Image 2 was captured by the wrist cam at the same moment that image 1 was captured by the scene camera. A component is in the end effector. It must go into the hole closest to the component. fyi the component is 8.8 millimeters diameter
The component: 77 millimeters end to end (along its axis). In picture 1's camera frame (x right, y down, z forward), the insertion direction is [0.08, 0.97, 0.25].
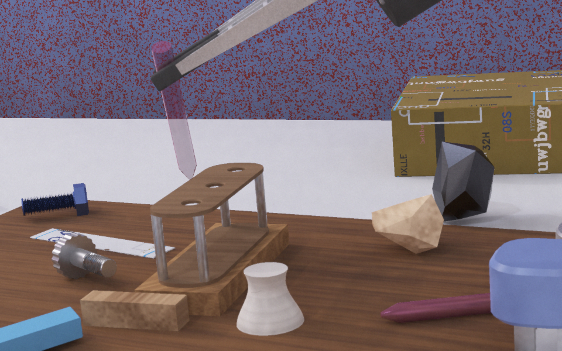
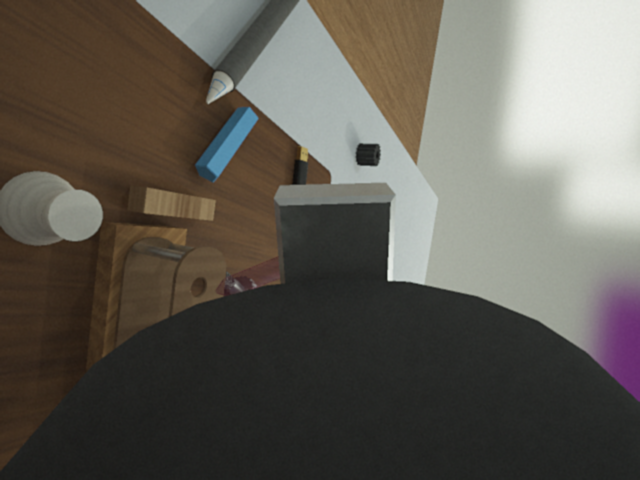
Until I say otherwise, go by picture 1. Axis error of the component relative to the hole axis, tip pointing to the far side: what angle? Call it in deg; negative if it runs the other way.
27
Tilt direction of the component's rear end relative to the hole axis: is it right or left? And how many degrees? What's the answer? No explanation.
5° left
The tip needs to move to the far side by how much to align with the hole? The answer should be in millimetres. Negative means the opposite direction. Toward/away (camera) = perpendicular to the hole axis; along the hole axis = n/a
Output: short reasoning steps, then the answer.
Picture 1: tip at (190, 178), hole at (191, 202)
Picture 2: tip at (217, 291), hole at (199, 287)
Let g be the gap along the axis, d the offset away from picture 1's camera, and s the offset to the right in picture 1
s ≈ 0.7 mm
In picture 1 it looks 11.6 mm out along the axis: 0.96 g + 0.26 d = 11.6
In picture 2 it looks -0.3 mm across the axis (down is positive): 0.76 d + 0.65 s = -0.3
Solving: g = 12.4 mm, d = -1.0 mm
Answer: 1.0
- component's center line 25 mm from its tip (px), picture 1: (181, 138)
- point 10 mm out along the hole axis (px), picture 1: (189, 182)
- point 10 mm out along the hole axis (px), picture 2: (214, 291)
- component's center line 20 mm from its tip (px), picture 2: (247, 279)
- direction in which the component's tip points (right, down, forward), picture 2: [-0.80, 0.33, 0.51]
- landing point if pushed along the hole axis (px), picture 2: (197, 286)
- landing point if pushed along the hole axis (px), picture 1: (192, 202)
